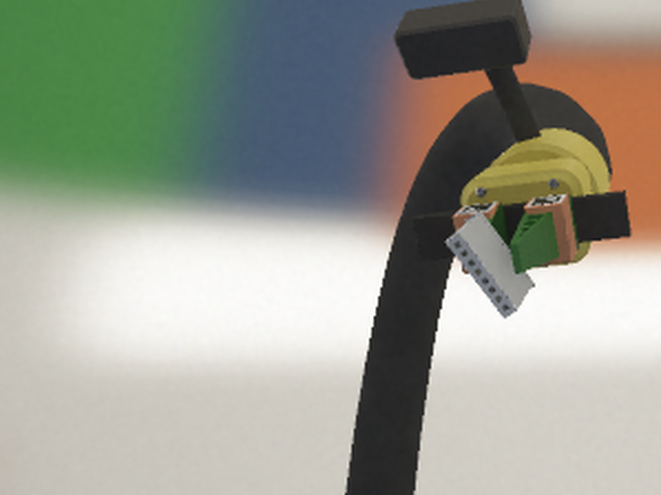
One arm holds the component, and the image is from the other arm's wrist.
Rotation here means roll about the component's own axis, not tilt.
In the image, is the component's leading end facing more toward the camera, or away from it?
Toward
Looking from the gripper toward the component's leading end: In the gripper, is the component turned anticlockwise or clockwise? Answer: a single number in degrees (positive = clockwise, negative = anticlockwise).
+28
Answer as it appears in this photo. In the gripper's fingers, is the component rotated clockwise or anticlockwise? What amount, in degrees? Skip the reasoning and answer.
28° anticlockwise
